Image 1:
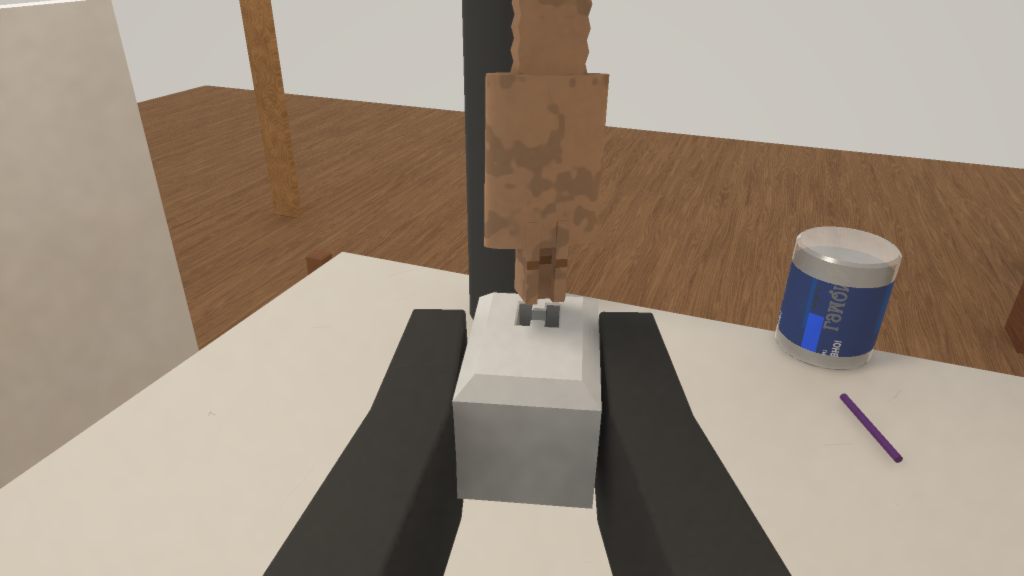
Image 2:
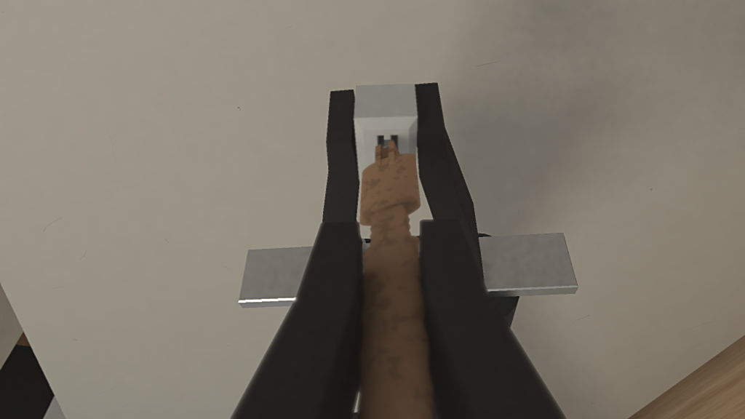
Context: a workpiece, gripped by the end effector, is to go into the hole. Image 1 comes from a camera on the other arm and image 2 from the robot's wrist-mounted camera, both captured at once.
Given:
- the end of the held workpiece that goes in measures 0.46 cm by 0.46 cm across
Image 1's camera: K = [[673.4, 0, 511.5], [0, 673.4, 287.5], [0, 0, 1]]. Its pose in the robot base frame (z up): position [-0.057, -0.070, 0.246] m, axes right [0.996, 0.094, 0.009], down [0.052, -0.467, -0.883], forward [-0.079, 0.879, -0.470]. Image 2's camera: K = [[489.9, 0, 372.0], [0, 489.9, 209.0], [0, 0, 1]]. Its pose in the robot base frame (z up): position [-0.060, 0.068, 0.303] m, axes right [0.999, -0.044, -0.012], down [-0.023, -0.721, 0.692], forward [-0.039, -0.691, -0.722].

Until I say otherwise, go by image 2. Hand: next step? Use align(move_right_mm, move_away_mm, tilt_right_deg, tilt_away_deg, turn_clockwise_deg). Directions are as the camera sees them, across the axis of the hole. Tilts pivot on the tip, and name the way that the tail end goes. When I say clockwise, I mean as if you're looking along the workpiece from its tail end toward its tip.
align(0.0, 0.0, 0, 8, 21)
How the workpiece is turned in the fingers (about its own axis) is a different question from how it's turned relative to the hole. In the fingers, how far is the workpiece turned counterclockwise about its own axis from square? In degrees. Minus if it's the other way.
+21
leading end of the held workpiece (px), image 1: (539, 296)
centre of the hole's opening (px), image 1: (538, 314)
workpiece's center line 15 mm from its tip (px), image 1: (544, 165)
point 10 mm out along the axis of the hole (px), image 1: (540, 236)
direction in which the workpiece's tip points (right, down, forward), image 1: [-0.02, 0.92, 0.38]
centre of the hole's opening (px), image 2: (387, 143)
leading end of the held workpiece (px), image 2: (387, 150)
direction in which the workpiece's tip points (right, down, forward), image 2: [0.01, -0.62, 0.79]
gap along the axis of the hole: 2.5 mm
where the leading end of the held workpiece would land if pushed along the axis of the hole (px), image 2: (387, 143)
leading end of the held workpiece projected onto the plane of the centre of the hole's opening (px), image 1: (538, 314)
